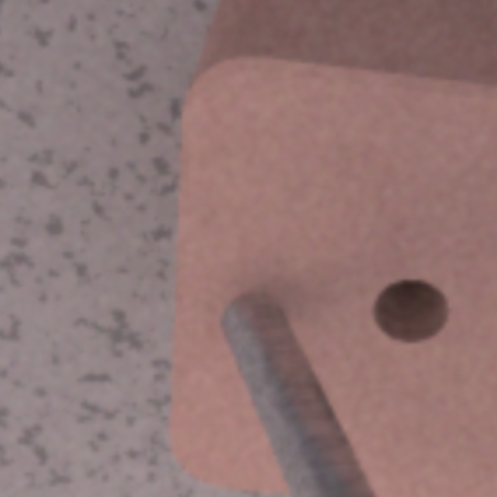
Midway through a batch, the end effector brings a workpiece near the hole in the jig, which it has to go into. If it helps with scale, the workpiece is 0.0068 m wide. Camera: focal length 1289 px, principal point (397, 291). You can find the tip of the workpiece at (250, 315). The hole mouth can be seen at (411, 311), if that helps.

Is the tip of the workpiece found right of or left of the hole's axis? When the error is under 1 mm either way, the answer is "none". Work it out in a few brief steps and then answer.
Tip at (250, 315), hole at (411, 311)
Gap along the axis ≈ 2.3 mm
Pushed straight in, it lands at (252, 303)
Its miss has a component of 158.6 px left
Scale that way ≈ 9.07 px/mm
Offset = 158.6 / 9.07 = 17.5 mm
Final answer: left

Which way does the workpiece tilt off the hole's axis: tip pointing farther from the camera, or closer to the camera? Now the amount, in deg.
farther, 4 deg

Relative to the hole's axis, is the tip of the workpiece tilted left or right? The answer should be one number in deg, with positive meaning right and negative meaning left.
-19

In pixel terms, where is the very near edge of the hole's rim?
(415, 279)

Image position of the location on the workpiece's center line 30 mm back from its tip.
(327, 484)

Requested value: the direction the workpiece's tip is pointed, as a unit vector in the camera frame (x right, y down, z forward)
[-0.32, -0.49, 0.81]

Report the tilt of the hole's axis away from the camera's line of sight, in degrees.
34 deg
